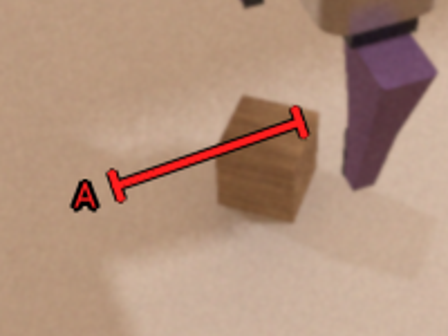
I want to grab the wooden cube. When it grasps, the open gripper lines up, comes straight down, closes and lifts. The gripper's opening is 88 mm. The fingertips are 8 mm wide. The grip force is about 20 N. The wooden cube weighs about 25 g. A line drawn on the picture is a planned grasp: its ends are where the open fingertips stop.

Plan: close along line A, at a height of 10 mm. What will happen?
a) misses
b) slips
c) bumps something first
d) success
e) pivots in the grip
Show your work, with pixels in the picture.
Open fingertips: [116, 185] and [299, 122]
Way in: clear.
The fingers overlap it by 24 mm from their tips.
They meet a corner or a slope.
That's too steep for friction to hold.
Answer: b
